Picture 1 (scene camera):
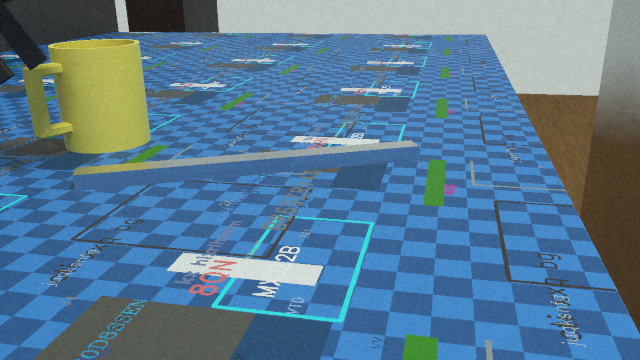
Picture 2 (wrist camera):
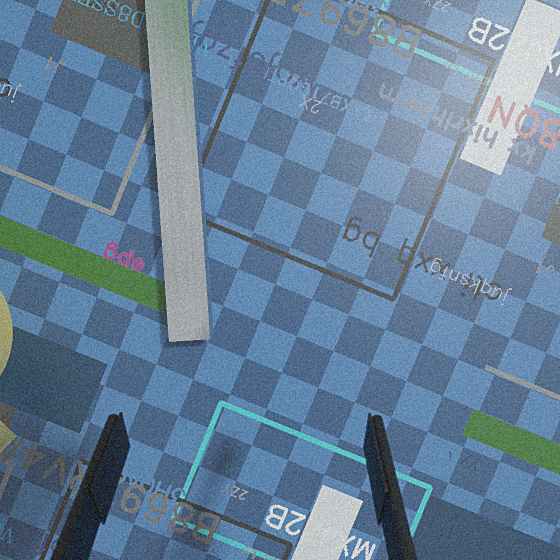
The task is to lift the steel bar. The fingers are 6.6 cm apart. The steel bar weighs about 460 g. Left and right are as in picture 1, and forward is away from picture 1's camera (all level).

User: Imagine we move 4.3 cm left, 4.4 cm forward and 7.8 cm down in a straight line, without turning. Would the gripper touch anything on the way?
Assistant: No.
